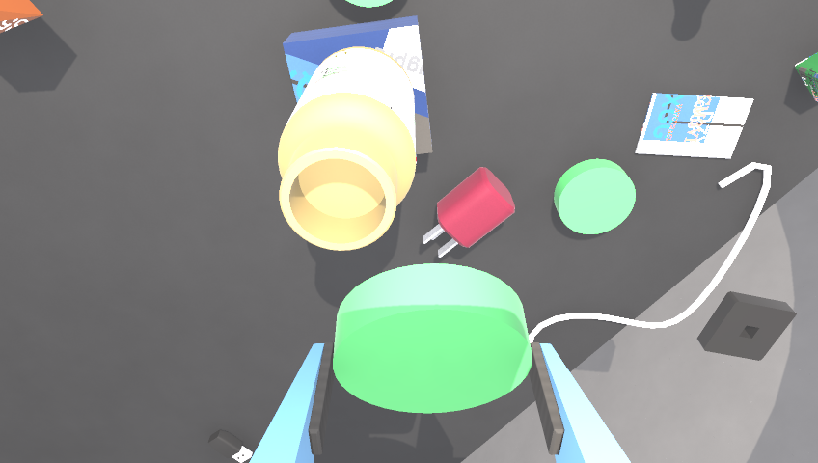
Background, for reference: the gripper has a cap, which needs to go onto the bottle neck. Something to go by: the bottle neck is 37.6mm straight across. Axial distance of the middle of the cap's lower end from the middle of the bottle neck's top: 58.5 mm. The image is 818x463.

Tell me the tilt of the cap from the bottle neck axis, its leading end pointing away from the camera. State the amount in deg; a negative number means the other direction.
-14
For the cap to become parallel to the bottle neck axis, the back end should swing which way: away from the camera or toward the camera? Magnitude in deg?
Toward, 14°
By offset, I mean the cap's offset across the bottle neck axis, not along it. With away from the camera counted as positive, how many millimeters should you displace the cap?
4 mm
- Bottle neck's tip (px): [337, 203]
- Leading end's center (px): [430, 323]
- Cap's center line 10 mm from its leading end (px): [432, 361]
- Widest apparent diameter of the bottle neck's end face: 114 px
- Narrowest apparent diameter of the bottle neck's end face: 98 px
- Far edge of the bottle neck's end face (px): [335, 249]
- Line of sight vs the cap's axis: 56°
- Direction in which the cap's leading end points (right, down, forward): [-0.02, -0.72, 0.69]
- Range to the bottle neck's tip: 17.7 cm
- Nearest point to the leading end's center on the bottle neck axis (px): [309, 325]
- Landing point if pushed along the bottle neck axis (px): [424, 201]
